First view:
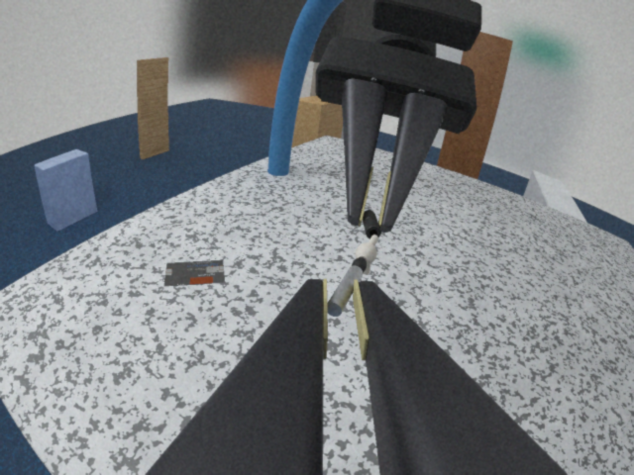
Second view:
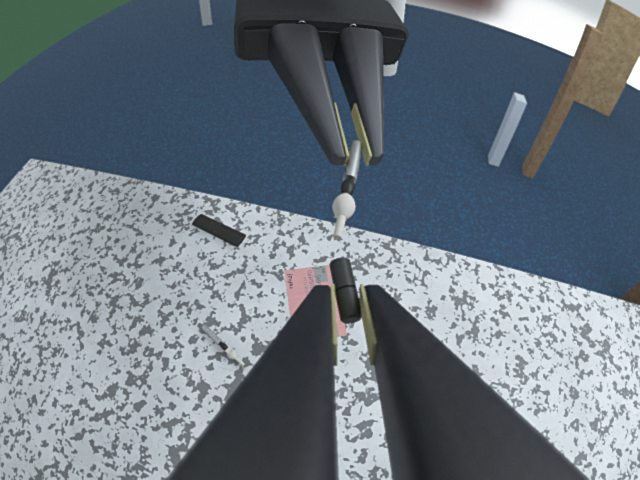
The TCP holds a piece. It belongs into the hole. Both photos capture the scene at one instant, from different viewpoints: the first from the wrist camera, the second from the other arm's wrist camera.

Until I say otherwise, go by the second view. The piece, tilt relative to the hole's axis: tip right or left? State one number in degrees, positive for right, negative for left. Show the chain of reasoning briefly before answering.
Tip at (337, 237)
50 mm back along its center line: (354, 157)
If it were straight, that would be at (317, 150)
The difference has a component of 34.8 px right
At about 2.07 px/mm, that's 34.8 / 2.07 = 16.8 mm
Its back end leans asin(16.8 / 50) = 20° that way, so its tip points left
=> -20
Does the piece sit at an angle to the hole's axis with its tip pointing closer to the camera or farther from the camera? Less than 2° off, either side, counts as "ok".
Closer
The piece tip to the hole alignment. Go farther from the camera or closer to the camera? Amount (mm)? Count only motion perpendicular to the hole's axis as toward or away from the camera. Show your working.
The second view: tip at (337, 237), hole at (339, 262)
The first view: tip at (375, 238), hole at (373, 233)
Let g be the gap along the axis, d the offset away from the second view's camera, and s the offset to the right in the second view
s ≈ 1.2 mm
In the second view it looks 9.6 mm out along the axis: 0.89 g - 0.46 d = 9.6
In the first view it looks 2.6 mm out along the axis: 0.44 g + 0.72 d - 0.54 s = 2.6
Solving: g = 10.0 mm, d = -1.6 mm
=> 1.6 mm farther
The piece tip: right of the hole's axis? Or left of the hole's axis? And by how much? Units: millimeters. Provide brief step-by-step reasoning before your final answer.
Tip at (337, 237), hole at (339, 262)
Gap along the axis ≈ 10.0 mm
Pushed straight in, it lands at (342, 259)
Its miss has a component of 3.2 px right
Scale that way ≈ 2.61 px/mm
Offset = 3.2 / 2.61 = 1.2 mm
=> 1.2 mm right
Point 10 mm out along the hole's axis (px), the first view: (376, 241)
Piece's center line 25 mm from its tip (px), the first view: (361, 262)
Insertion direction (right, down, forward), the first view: [0.01, -0.46, 0.89]
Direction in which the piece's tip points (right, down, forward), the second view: [-0.19, 0.81, -0.55]
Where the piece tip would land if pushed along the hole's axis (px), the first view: (372, 229)
